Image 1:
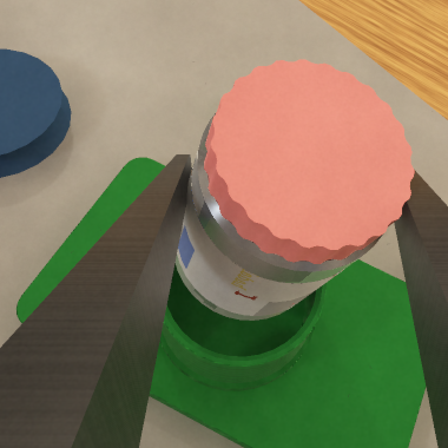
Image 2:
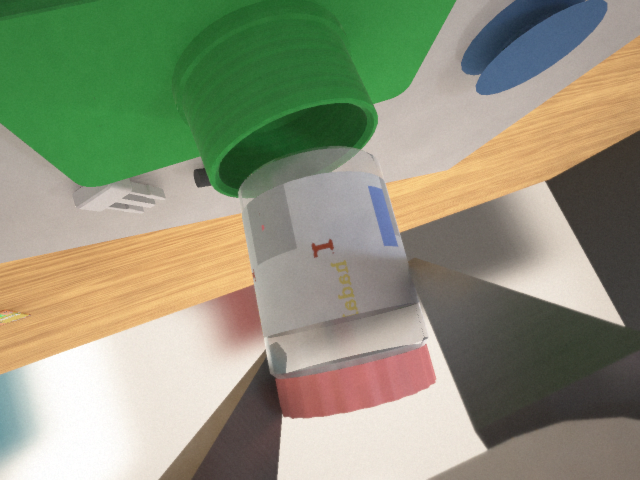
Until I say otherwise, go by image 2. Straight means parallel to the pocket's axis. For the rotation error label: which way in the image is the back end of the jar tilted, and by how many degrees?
Left, 9°
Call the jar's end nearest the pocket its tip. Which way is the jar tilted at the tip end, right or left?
Right
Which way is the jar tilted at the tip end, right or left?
Right
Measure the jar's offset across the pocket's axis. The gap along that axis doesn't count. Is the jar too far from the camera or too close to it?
Too far from the camera, by 9.8 mm.
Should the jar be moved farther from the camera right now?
No
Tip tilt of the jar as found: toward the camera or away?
As found, the tip is tilted 4° away from the camera.
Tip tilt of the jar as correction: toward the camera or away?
As correction, the tip should be tilted 4° toward the camera.
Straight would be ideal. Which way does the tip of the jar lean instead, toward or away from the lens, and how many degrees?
Away from the lens, 4°
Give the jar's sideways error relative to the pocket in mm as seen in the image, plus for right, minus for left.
+0.7 mm
